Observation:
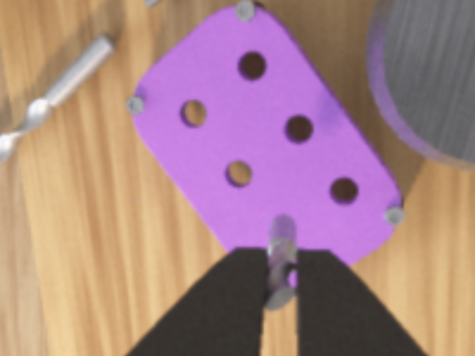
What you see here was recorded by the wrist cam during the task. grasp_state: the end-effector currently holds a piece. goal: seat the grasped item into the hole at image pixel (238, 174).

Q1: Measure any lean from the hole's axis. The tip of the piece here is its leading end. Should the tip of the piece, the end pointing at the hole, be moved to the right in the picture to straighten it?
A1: Yes
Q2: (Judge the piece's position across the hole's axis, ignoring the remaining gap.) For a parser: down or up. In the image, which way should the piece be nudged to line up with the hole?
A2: up
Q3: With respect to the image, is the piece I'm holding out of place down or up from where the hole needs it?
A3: down
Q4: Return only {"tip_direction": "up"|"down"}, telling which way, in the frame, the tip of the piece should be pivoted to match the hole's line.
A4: {"tip_direction": "up"}
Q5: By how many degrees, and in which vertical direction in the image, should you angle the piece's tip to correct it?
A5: 2.9° up
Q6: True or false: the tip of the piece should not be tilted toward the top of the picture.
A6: False
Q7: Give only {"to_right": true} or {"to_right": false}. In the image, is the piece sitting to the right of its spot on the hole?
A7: {"to_right": true}
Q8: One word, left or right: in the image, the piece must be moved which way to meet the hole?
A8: left
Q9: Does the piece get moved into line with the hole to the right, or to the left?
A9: left
